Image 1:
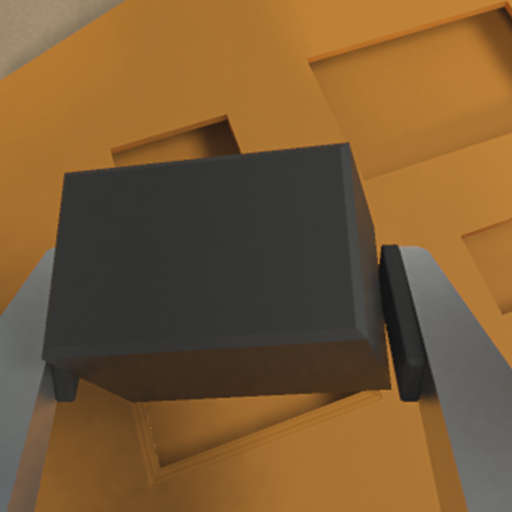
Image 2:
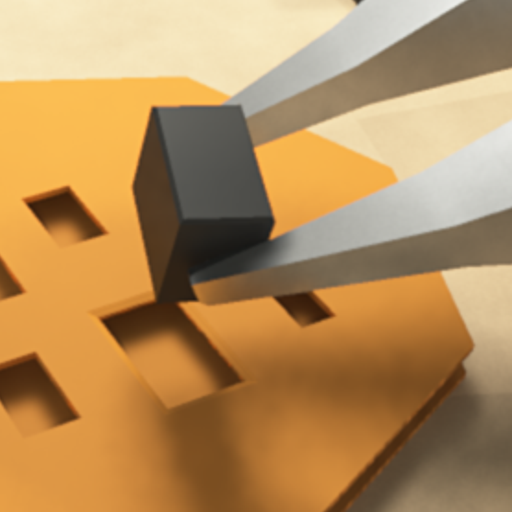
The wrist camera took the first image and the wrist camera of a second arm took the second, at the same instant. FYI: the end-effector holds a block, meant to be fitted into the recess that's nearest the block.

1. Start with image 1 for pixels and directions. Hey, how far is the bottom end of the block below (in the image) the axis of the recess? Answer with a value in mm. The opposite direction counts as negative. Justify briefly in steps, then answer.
Bottom at x=257, y=313, recess at x=243, y=359
Gap along the axis ≈ 27.3 mm
Pushed straight in, it lands at x=255, y=372
Its miss has a component of 12.6 px toward the bottom of the picture
Scale that way ≈ 7.09 px/mm
Offset = 12.6 / 7.09 = 1.8 mm
=> +1.8

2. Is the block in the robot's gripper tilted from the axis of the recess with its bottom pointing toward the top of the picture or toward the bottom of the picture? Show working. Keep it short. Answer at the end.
Bottom at x=257, y=313
20 mm back along its center line: x=216, y=266
If it were straight, that would be at x=260, y=252
The difference has a component of 11.7 px toward the bottom of the picture
At about 9.48 px/mm, that's 11.7 / 9.48 = 1.2 mm
Its top leans asin(1.2 / 20) = 3° that way, so its bottom points toward the top of the picture
=> Up

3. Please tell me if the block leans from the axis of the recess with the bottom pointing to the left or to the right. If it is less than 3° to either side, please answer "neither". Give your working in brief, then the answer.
Bottom at x=257, y=313
20 mm back along its center line: x=216, y=266
If it were straight, that would be at x=260, y=252
The difference has a component of 43.9 px to the left
At about 9.65 px/mm, that's 43.9 / 9.65 = 4.5 mm
Its top leans asin(4.5 / 20) = 13° that way, so its bottom points to the right
=> Right

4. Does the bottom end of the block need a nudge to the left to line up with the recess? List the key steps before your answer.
Bottom at x=257, y=313, recess at x=243, y=359
Gap along the axis ≈ 27.3 mm
Pushed straight in, it lands at x=255, y=372
Its miss has a component of 12.2 px to the right
Scale that way ≈ 6.66 px/mm
Offset = 12.2 / 6.66 = 1.8 mm
=> Yes

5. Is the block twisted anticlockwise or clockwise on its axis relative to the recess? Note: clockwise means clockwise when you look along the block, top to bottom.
Clockwise

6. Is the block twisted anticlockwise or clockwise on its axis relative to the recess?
Clockwise
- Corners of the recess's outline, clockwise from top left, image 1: x=126, y=331, x=315, y=266, x=364, y=389, x=159, y=467
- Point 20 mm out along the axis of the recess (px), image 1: x=242, y=317
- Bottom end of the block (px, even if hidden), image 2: x=186, y=244
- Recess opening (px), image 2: x=169, y=345
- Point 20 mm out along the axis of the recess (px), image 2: x=176, y=277
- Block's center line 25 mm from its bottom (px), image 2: x=210, y=166
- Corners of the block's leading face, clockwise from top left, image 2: x=135, y=192, x=211, y=190, x=239, y=299, x=158, y=302
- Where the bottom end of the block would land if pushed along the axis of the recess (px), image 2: x=175, y=339

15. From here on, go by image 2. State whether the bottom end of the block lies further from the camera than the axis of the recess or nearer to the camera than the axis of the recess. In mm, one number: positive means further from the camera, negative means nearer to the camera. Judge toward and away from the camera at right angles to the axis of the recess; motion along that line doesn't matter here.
+2.3
